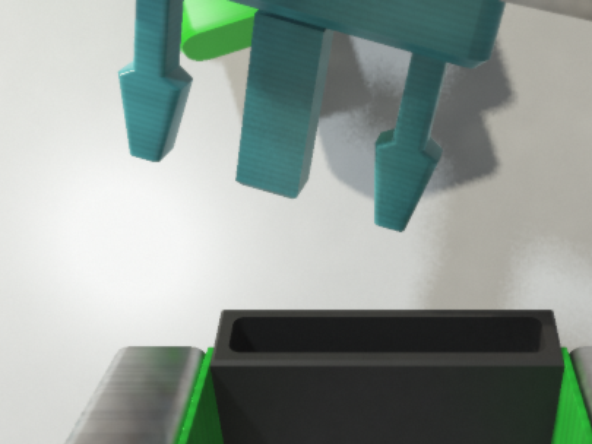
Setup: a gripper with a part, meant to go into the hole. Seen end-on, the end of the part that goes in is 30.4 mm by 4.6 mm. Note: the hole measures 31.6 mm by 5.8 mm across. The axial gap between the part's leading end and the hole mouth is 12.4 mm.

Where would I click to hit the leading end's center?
(272, 184)
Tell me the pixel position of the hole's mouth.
(387, 334)
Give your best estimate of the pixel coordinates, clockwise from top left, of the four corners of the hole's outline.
(234, 316), (540, 316), (547, 352), (227, 352)
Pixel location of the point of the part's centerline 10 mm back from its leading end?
(286, 82)
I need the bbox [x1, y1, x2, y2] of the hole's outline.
[227, 316, 547, 352]
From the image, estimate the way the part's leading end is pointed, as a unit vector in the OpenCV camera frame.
[-0.21, 0.75, 0.63]
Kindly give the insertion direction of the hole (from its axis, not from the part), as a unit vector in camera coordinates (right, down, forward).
[0.00, 0.71, 0.71]
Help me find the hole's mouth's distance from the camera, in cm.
9.4 cm
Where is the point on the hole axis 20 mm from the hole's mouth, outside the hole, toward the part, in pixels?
(387, 150)
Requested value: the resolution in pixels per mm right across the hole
9.9
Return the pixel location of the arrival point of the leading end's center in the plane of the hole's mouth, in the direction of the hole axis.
(282, 289)
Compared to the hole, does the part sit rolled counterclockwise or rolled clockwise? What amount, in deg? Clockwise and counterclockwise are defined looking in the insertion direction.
11° clockwise
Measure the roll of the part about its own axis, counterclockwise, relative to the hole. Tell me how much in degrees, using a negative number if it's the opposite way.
-11
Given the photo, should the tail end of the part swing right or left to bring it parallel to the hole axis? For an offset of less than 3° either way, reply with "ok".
Left
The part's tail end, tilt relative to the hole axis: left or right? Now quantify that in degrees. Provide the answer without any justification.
12° right
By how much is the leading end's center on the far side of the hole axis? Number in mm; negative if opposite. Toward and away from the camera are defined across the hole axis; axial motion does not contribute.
8
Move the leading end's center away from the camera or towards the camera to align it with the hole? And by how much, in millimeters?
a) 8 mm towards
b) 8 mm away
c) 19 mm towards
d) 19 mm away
a
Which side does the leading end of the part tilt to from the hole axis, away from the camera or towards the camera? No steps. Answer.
Towards
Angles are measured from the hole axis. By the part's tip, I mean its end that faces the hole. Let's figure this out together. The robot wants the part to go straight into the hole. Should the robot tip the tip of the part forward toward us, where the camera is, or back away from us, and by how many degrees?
Back away from us, 4 degrees.
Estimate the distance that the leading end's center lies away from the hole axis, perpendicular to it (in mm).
14
